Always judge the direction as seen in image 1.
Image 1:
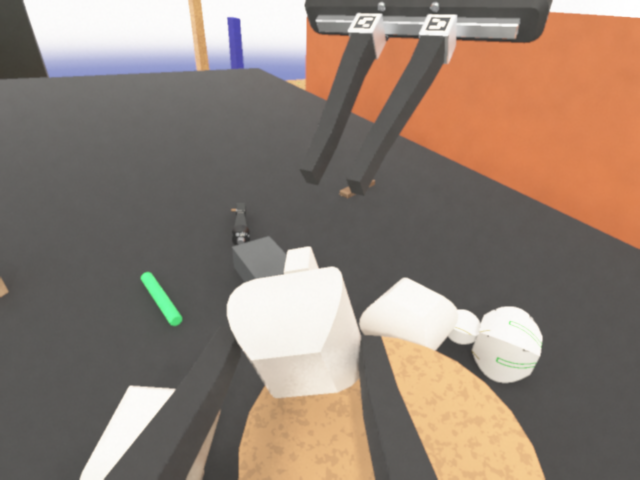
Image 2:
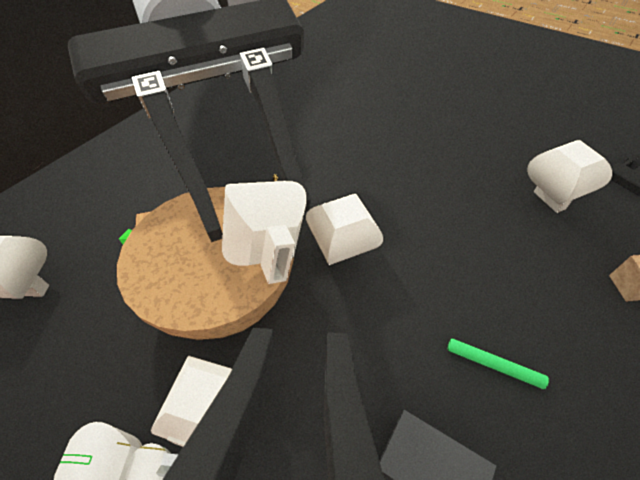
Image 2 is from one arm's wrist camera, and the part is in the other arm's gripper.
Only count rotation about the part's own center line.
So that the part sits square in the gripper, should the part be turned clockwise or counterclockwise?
Clockwise
